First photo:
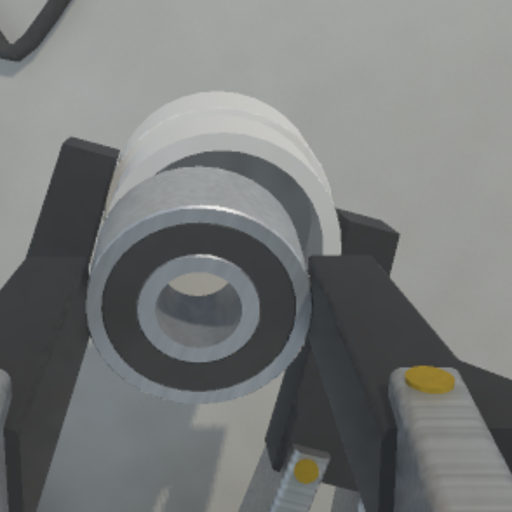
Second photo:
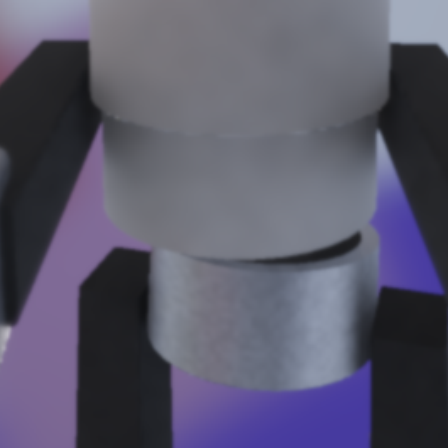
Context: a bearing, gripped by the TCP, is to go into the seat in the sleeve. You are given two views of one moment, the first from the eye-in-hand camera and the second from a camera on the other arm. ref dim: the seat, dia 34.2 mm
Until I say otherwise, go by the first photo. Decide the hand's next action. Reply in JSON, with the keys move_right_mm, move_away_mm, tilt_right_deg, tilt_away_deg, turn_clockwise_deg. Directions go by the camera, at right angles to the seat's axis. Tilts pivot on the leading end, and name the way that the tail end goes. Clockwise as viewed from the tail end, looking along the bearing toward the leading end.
{"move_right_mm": 4.0, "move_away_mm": -0.2, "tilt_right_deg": 0, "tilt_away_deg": -7, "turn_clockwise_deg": 0}
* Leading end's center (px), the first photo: [197, 261]
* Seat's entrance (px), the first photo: [221, 249]
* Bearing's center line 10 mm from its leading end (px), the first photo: [198, 293]
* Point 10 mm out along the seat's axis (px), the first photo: [223, 271]
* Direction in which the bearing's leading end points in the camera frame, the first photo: [0.01, -0.35, 0.93]
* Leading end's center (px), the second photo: [265, 228]
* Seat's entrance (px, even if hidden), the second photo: [239, 192]
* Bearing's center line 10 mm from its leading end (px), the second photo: [262, 297]
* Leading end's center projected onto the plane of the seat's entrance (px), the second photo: [265, 196]
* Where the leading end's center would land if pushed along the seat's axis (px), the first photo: [197, 251]
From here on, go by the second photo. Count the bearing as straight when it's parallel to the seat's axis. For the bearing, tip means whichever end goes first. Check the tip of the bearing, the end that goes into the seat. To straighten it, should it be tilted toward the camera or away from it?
Toward the camera
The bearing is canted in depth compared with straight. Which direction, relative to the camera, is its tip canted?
Away from the camera
